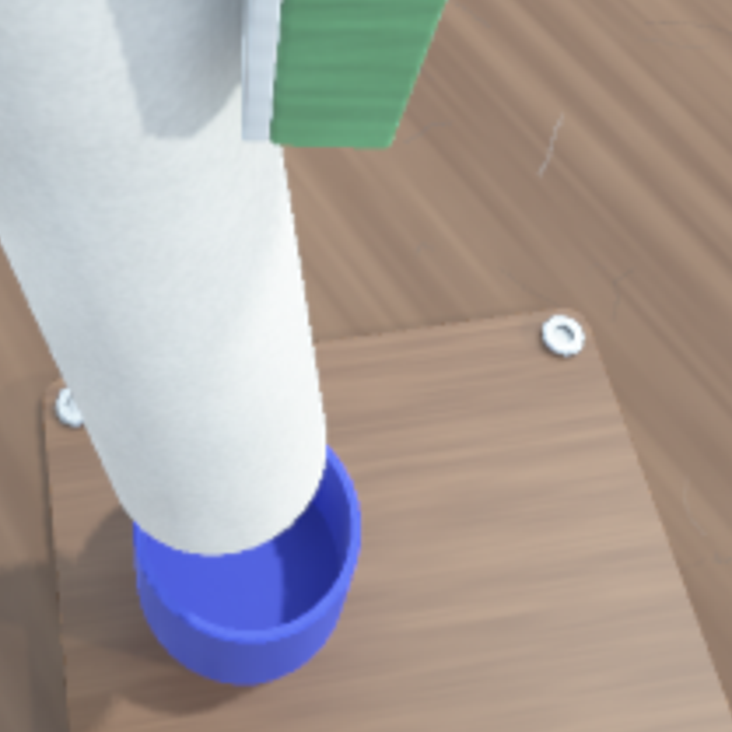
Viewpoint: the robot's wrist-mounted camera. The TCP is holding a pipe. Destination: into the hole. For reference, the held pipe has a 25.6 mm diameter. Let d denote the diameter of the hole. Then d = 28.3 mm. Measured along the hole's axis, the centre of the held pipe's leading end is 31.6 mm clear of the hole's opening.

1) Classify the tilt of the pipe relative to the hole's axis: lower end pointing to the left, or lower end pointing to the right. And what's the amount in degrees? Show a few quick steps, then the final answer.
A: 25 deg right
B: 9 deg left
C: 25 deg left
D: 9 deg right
Lower end at (216, 442)
50 mm back along its center line: (145, 207)
If it were straight, that would be at (228, 222)
The difference has a component of 84.4 px to the left
At about 11.28 px/mm, that's 84.4 / 11.28 = 7.5 mm
Its upper end leans asin(7.5 / 50) = 9° that way, so its lower end points to the right
Answer: D

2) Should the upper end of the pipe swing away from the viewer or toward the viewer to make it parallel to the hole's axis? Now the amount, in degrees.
Toward, 1 deg

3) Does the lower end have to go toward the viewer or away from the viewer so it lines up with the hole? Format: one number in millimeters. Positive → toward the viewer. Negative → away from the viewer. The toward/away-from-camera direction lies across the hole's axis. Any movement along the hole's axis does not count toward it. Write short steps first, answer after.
Lower end at (216, 442), hole at (247, 518)
Gap along the axis ≈ 31.6 mm
Pushed straight in, it lands at (211, 533)
Its miss has a component of 18.5 px toward the viewer
Scale that way ≈ 7.59 px/mm
Offset = 18.5 / 7.59 = 2.4 mm
Answer: -2.4

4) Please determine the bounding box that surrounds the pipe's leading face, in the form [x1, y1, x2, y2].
[108, 342, 325, 554]

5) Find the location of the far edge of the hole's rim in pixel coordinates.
(254, 417)

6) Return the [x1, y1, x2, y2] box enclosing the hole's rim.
[142, 417, 351, 630]

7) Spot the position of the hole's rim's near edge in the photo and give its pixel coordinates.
(238, 630)

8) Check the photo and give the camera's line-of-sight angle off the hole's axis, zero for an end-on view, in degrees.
19 deg
